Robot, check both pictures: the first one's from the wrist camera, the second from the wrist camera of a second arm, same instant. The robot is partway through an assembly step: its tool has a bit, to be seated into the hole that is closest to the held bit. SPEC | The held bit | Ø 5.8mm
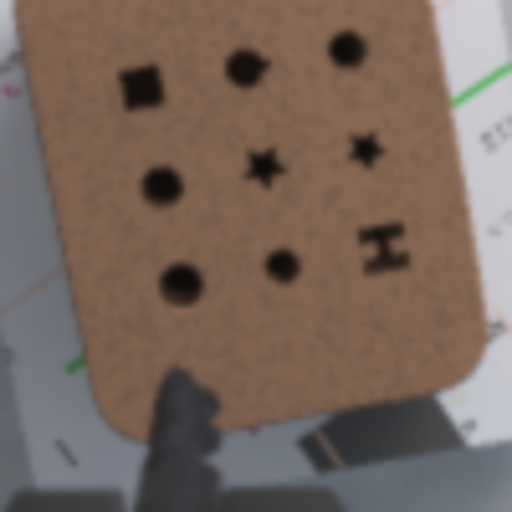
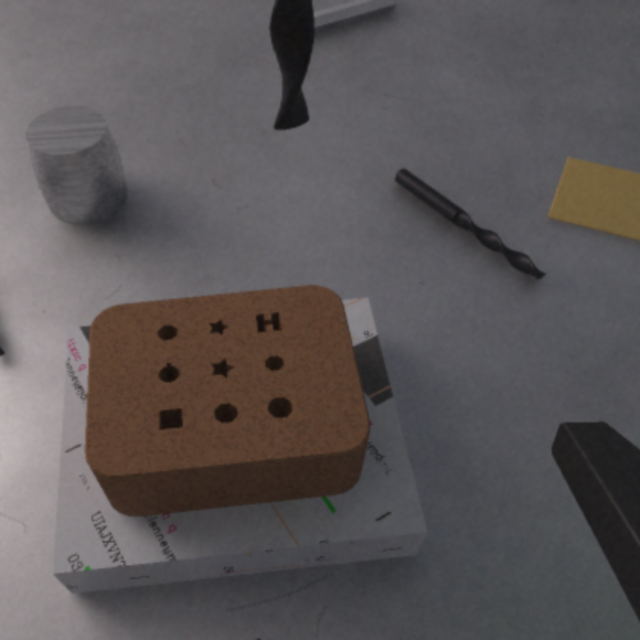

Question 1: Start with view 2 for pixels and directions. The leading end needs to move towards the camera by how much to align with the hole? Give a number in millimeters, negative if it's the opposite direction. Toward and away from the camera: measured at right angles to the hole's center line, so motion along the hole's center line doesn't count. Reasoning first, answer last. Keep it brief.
Leading end at (291, 122), hole at (280, 407)
Gap along the axis ≈ 71.5 mm
Pushed straight in, it lands at (289, 404)
Its miss has a component of 2.6 px away from the camera
Scale that way ≈ 3.41 px/mm
Offset = 2.6 / 3.41 = 0.8 mm
Answer: 0.8

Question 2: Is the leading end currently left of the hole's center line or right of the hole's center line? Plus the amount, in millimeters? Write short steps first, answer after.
Leading end at (291, 122), hole at (280, 407)
Gap along the axis ≈ 71.5 mm
Pushed straight in, it lands at (289, 404)
Its miss has a component of 9.1 px right
Scale that way ≈ 4.13 px/mm
Offset = 9.1 / 4.13 = 2.2 mm
Answer: 2.2 mm right
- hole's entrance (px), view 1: (181, 285)
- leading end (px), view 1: (188, 395)
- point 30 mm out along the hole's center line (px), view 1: (180, 313)
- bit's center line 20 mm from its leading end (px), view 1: (184, 440)
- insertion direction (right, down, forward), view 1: [0.02, -0.28, 0.96]
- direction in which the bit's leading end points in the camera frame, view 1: [0.04, -0.28, 0.96]
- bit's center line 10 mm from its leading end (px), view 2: (291, 50)
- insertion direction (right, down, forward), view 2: [0.03, 0.50, 0.87]
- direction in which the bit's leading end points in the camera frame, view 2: [0.03, 0.49, 0.87]
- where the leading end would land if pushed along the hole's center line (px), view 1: (188, 301)

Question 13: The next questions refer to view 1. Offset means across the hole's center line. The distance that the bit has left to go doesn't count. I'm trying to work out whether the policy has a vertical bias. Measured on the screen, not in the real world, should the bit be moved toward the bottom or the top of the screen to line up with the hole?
Top

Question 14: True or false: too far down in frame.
True
